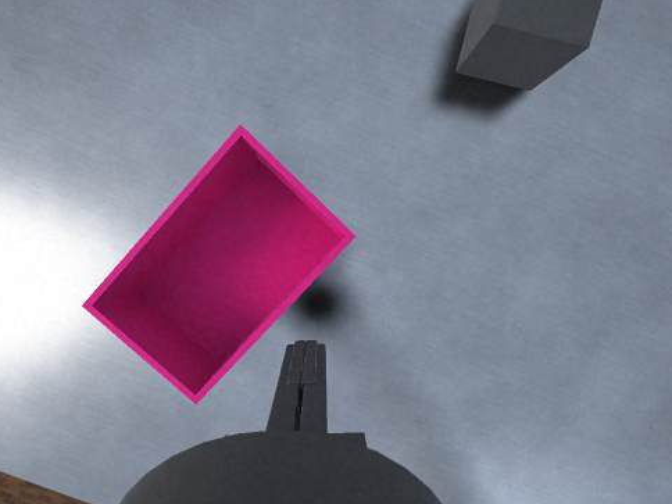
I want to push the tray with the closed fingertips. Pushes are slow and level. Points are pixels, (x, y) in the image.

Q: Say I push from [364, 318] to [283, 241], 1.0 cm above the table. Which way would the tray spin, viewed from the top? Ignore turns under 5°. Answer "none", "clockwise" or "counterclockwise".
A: counterclockwise
